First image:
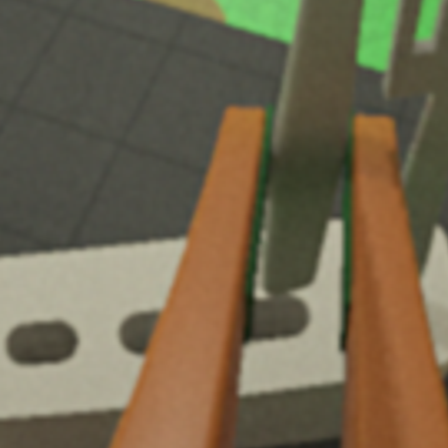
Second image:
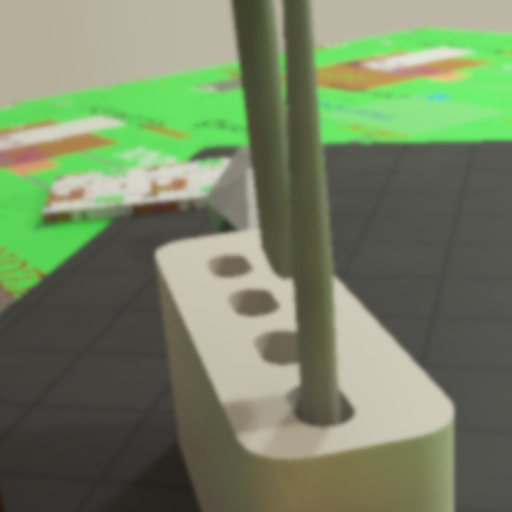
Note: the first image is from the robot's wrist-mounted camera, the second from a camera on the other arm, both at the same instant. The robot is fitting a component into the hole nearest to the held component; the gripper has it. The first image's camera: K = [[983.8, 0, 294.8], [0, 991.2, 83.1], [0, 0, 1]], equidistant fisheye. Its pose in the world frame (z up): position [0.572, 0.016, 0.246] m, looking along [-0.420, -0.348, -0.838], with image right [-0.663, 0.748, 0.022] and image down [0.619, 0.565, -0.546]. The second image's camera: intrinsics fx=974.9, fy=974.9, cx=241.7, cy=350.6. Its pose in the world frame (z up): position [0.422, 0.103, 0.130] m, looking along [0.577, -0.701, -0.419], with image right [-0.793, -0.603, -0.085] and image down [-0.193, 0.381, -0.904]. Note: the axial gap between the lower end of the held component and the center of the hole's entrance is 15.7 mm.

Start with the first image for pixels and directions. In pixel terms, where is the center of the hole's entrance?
(272, 318)
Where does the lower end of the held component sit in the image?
(287, 286)
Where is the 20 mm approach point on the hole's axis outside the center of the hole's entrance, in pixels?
(272, 282)
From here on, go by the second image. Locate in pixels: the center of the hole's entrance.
(282, 347)
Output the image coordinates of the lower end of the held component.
(283, 273)
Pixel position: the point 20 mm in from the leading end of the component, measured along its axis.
(270, 164)
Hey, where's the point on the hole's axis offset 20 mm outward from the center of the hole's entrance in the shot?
(275, 245)
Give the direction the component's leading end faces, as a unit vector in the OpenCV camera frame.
[0.12, 0.88, 0.45]
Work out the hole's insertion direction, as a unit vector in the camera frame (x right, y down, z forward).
[0.08, 0.90, 0.42]
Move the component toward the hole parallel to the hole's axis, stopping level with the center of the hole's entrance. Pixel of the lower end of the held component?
(288, 352)
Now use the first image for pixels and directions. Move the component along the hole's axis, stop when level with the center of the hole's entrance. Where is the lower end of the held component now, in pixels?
(285, 314)
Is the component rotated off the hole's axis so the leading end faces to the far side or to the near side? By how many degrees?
2° to the far side
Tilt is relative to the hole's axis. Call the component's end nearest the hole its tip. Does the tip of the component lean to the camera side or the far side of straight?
It leans to the far side, by 2°.
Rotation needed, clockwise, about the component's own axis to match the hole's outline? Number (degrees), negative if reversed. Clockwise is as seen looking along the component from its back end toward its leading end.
7
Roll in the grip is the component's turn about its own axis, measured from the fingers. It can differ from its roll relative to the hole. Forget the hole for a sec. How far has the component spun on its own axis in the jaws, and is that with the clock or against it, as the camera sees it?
19 degrees against the clock
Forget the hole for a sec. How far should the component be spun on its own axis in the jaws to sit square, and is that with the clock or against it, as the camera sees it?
19 degrees with the clock
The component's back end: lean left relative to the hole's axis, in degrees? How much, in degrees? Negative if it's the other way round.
-2
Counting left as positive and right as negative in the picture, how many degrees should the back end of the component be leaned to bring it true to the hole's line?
2°
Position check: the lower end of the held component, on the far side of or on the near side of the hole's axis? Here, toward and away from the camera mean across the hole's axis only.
far side
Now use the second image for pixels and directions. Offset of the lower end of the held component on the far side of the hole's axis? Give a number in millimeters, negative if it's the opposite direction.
-3
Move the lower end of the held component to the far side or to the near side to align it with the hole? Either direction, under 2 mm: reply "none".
far side
